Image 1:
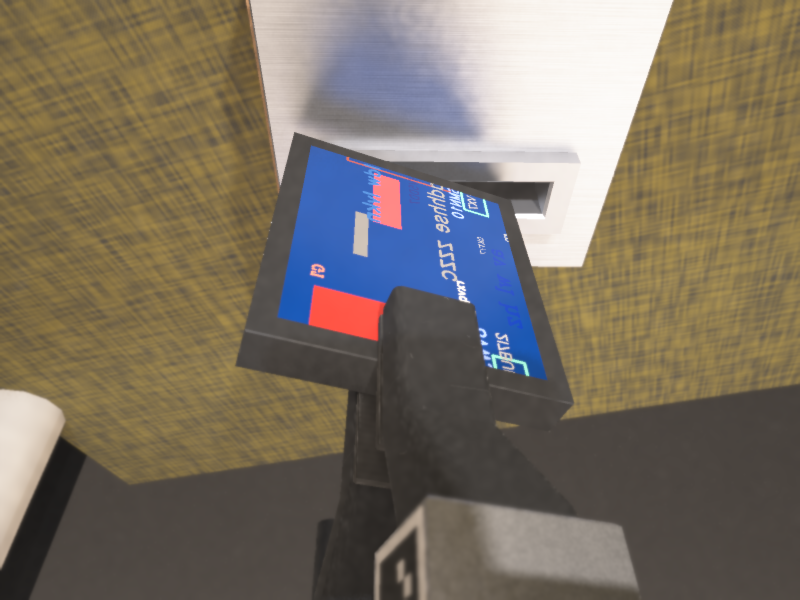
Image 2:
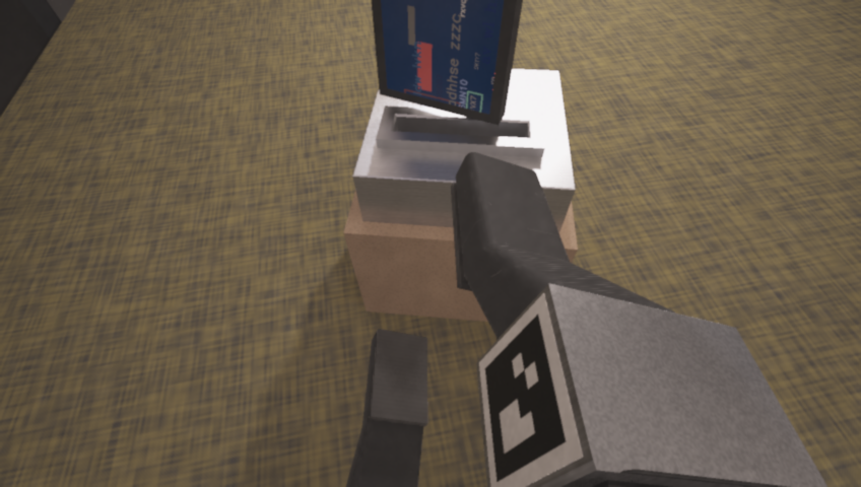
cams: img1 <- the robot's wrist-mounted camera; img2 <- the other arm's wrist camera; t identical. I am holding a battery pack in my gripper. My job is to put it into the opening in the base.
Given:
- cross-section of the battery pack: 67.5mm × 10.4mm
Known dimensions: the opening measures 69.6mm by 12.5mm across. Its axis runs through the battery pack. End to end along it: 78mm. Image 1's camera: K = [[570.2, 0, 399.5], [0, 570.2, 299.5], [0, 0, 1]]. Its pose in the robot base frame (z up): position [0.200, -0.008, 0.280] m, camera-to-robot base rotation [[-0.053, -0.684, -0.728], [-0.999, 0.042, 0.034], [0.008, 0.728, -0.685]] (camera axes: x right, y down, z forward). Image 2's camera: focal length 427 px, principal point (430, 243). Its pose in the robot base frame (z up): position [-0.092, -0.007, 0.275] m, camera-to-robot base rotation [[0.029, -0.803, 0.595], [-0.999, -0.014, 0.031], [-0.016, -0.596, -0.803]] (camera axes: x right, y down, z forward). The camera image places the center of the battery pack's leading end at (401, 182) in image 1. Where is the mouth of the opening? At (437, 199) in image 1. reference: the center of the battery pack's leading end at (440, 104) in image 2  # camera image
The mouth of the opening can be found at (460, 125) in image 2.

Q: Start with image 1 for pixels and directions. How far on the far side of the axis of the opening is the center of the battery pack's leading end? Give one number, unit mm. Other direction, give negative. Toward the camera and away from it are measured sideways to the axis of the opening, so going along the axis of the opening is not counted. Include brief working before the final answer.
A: Image 1: leading end at (401, 182), opening at (437, 199)
Image 2: leading end at (440, 104), opening at (460, 125)
Let g be the gap along the axis, d the offset away from image 1's camera, and s the offset to the right in image 1
s ≈ -10.6 mm
In image 1 it looks -6.1 mm out along the axis: 0.6 g + 0.8 d + 0.04 s = -6.1
In image 2 it looks 10.2 mm out along the axis: 0.79 g - 0.61 d + 0.04 s = 10.2
Solving: g = 5.0 mm, d = -10.9 mm
Answer: -10.9

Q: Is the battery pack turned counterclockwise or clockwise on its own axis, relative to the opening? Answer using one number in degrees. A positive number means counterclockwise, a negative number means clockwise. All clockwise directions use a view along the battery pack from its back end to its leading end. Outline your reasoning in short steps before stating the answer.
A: Across its leading end, its midline runs from (290, 147) to (503, 213)
Matched to the opening, that would run from (288, 181) to (514, 182)
So it's rolled about 19° clockwise
Answer: -19

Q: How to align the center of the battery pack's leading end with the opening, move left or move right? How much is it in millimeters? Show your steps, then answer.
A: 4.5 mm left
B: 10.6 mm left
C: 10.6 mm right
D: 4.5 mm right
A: Leading end at (401, 182), opening at (437, 199)
Gap along the axis ≈ 5.0 mm
Pushed straight in, it lands at (401, 172)
Its miss has a component of 34.2 px left
Scale that way ≈ 3.22 px/mm
Offset = 34.2 / 3.22 = 10.6 mm
Answer: C

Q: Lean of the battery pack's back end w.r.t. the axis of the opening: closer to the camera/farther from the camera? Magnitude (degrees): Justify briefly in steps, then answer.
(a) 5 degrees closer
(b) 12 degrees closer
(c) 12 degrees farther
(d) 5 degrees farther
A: If it were straight, the battery pack would be seen about 35° from end-on
It's seen about 30° from end-on
Its back end leans 35 - 30 = 5° closer to the camera, so its leading end points farther from the camera
Answer: a

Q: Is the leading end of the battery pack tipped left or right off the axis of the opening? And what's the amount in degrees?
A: left, 1 degree
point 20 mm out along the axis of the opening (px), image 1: (440, 240)
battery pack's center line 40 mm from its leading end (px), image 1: (406, 265)
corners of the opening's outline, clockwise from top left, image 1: (325, 181), (550, 184), (542, 216), (328, 214)
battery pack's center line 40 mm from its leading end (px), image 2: (442, 25)
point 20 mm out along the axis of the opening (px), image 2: (462, 91)
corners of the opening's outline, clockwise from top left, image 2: (396, 114), (528, 121), (529, 137), (392, 130)
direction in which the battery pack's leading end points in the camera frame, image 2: [-0.01, 0.66, 0.75]
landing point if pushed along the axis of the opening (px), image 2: (440, 112)
